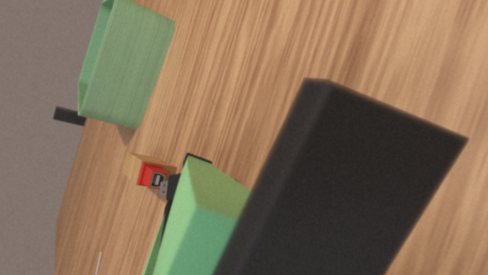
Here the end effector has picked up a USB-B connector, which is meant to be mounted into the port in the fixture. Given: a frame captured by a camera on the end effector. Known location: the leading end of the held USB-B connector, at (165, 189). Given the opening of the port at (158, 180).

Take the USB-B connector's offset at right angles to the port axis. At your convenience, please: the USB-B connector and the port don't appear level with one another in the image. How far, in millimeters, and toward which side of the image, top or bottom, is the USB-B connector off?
Toward the top, 1 mm

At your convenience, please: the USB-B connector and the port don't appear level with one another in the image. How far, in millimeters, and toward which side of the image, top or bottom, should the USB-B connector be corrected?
Toward the bottom, 1 mm

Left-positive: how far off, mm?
5 mm

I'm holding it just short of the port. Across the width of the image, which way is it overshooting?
To the left.

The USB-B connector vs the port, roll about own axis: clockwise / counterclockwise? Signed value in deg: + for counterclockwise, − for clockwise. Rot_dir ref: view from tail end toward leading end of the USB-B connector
0

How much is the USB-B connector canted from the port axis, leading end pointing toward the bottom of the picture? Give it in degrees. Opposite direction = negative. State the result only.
18

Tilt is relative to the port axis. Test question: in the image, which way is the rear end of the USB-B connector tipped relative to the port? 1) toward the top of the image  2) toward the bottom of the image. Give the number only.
1

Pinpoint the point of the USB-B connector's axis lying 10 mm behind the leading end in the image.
(173, 189)

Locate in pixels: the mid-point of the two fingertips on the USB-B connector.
(187, 185)

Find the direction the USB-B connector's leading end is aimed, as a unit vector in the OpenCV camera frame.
[-0.52, 0.25, 0.81]

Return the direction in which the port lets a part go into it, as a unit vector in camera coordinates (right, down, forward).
[-0.47, -0.06, 0.88]

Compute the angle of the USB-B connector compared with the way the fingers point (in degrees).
41

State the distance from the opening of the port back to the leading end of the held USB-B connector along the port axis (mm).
24

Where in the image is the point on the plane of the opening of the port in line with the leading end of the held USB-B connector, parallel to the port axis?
(151, 179)

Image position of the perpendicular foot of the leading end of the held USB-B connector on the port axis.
(172, 190)

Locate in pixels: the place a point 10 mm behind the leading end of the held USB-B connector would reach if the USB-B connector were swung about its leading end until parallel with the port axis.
(172, 195)
